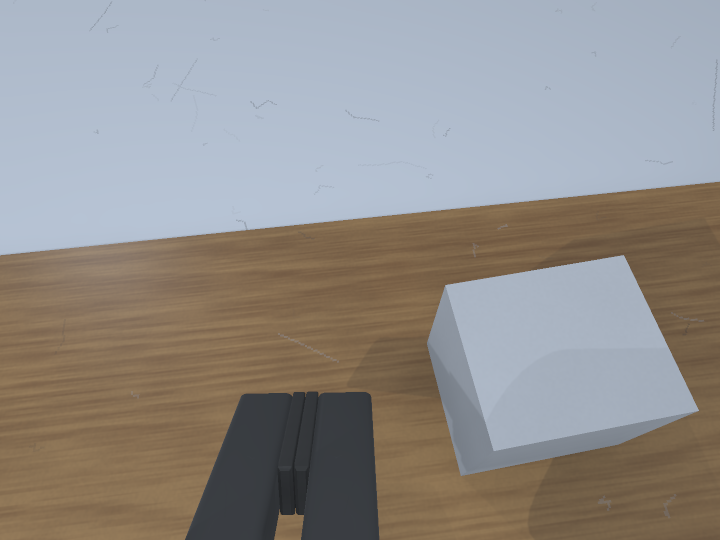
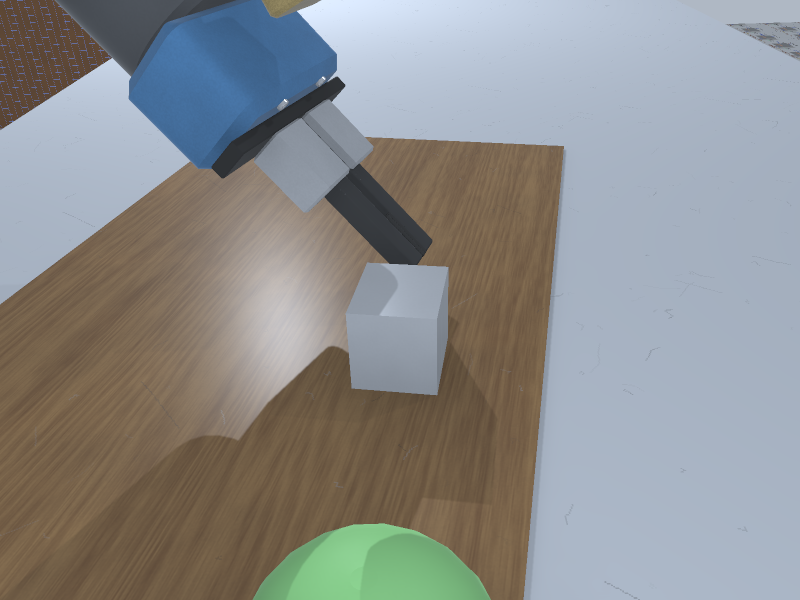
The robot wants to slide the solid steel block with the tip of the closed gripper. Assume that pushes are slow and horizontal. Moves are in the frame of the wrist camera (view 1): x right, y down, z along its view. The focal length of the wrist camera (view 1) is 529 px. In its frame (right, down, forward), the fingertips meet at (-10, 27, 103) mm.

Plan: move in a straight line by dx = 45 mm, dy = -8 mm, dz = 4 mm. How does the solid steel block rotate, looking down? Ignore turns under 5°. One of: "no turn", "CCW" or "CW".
no turn
